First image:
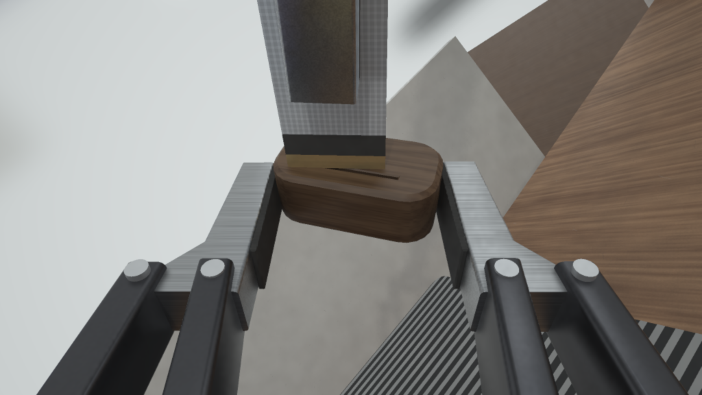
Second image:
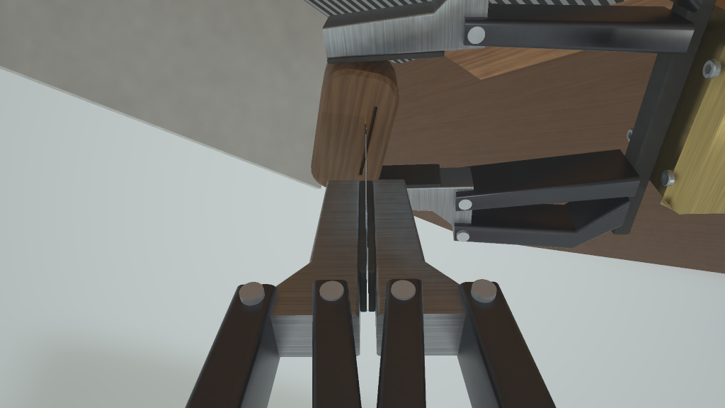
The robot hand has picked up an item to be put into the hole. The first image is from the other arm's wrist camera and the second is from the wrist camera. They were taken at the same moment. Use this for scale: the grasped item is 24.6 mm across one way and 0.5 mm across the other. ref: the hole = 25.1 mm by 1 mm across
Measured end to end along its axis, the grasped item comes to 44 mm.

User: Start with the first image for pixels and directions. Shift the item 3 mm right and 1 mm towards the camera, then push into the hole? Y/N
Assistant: No. Roll the item 12 degrees clockwise, as seen from its back end. Then make that move, and guide it straight in.
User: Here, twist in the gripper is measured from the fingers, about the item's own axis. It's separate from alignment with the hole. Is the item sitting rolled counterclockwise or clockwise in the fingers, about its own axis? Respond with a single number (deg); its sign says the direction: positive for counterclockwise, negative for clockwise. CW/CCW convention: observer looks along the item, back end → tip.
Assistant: 0
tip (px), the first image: (336, 167)
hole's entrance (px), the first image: (348, 169)
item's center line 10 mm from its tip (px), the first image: (333, 134)
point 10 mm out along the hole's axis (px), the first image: (346, 137)
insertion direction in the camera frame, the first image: [0.04, 0.72, 0.69]
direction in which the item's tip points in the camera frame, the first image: [0.04, 0.72, 0.69]
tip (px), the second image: (366, 152)
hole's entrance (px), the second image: (367, 143)
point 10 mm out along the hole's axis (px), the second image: (368, 160)
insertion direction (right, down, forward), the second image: [0.00, -0.63, 0.78]
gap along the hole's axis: 0 mm
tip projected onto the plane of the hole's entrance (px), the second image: (366, 152)
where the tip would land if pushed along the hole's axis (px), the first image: (336, 168)
